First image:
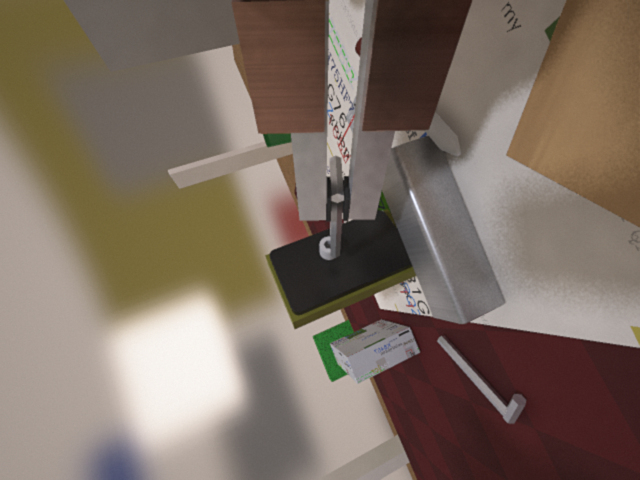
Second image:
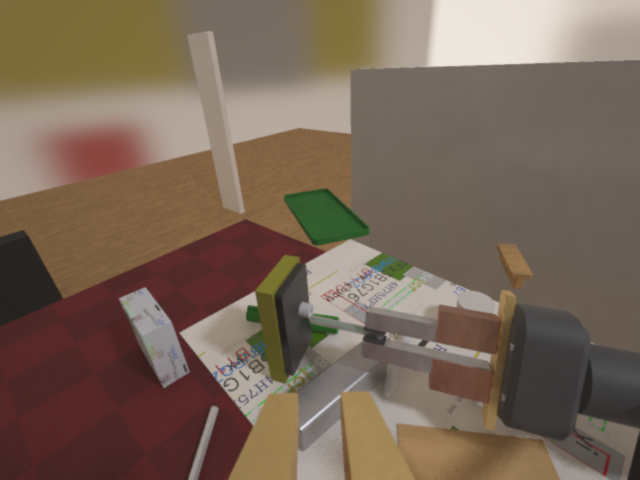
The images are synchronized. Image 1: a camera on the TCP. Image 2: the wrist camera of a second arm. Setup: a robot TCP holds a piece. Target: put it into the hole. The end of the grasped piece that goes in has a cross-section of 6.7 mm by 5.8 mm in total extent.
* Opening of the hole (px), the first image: (329, 244)
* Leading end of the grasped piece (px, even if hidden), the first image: (335, 253)
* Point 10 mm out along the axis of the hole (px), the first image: (329, 235)
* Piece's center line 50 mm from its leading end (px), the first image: (336, 204)
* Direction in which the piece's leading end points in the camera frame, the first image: [0.04, 0.51, 0.86]
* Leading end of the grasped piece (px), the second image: (310, 318)
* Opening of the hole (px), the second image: (311, 311)
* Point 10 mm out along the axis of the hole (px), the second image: (322, 313)
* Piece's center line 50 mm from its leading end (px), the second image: (369, 331)
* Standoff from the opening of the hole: 3 mm
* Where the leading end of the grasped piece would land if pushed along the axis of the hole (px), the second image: (307, 318)
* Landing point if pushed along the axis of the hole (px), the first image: (334, 256)

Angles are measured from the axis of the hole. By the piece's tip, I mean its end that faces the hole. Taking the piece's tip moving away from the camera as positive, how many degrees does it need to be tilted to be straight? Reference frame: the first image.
-3°

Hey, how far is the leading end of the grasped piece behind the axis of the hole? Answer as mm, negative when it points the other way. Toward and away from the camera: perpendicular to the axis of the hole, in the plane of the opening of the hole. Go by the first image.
-9

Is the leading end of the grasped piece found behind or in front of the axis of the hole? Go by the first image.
In front

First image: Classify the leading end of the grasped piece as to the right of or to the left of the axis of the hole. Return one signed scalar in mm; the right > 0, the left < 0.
+4

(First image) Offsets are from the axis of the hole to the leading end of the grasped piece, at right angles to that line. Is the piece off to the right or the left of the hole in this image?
The right

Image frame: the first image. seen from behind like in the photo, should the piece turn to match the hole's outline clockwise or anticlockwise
anticlockwise

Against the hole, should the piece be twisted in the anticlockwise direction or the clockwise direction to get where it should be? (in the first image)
anticlockwise

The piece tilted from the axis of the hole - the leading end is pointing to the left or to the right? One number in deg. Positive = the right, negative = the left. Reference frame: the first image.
+1

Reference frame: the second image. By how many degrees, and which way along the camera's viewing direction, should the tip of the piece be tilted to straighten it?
3° toward the camera

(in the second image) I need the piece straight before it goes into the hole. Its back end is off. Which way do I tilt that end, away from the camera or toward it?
Away from the camera.
